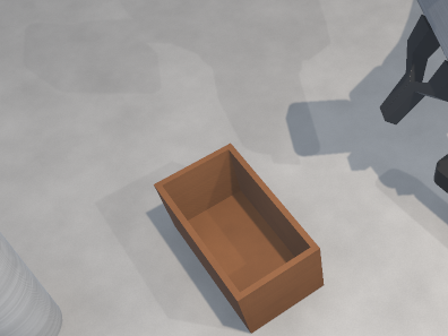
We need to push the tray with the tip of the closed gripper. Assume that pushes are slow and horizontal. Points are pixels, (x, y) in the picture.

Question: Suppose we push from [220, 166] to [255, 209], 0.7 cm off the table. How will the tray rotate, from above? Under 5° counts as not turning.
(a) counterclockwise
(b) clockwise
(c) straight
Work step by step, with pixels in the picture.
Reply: In the picture, it goes mostly down.
The center of mass is at [241, 239]. Projected to the push's height, it's at [245, 249].
The push's line passes right of the center of mass.
Pushing down, right of the center of mass, turns it clockwise.
Answer: b
